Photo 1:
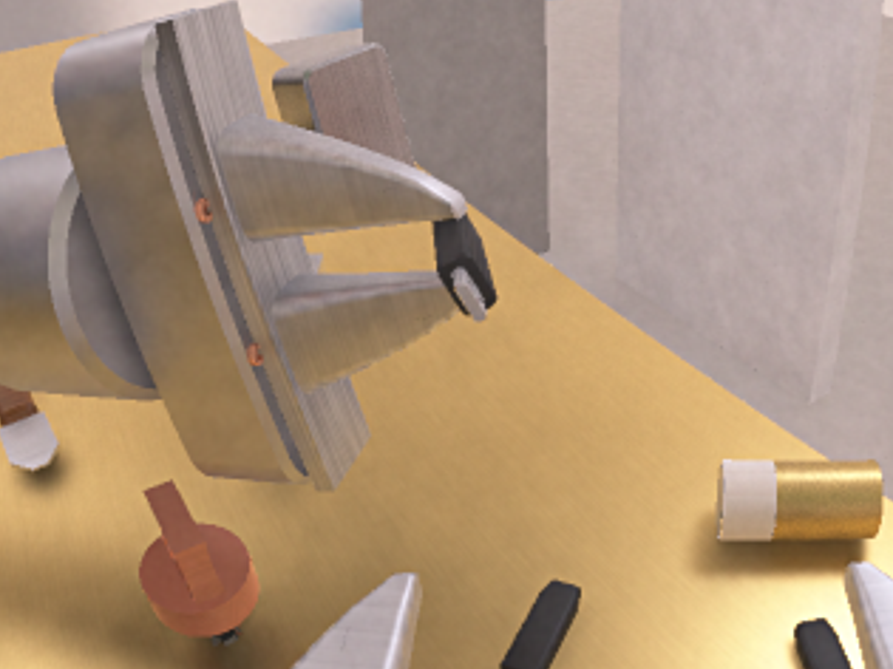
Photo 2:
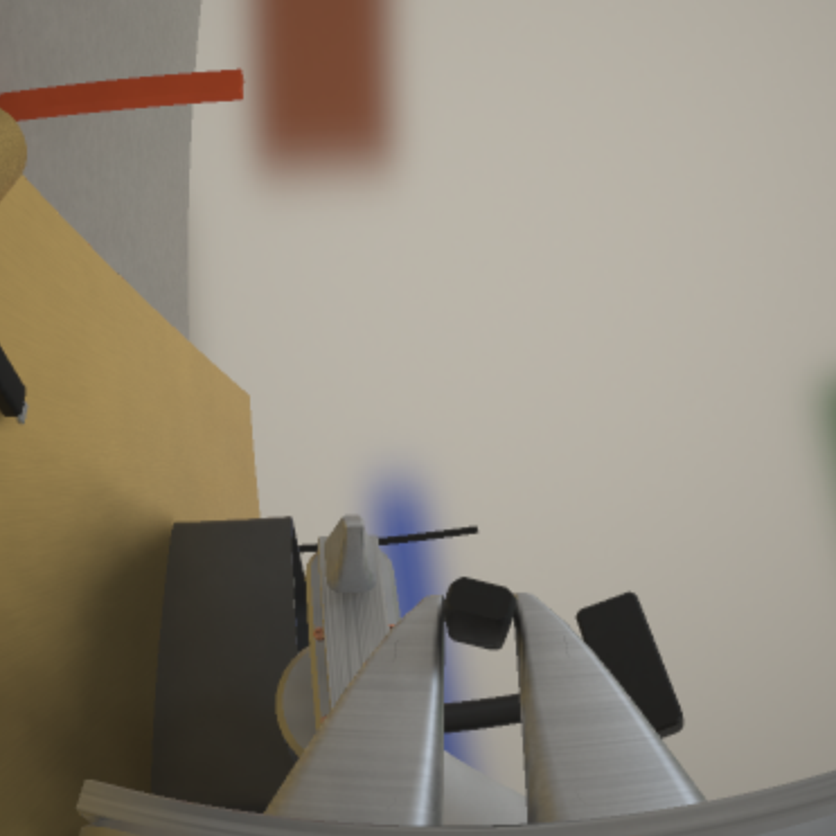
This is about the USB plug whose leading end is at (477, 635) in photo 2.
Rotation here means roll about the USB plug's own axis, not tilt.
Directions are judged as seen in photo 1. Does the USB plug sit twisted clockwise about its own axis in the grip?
No
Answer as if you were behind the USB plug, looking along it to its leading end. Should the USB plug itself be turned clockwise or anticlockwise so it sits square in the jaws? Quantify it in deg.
Anticlockwise, 16°
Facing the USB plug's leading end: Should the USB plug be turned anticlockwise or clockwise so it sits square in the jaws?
Clockwise
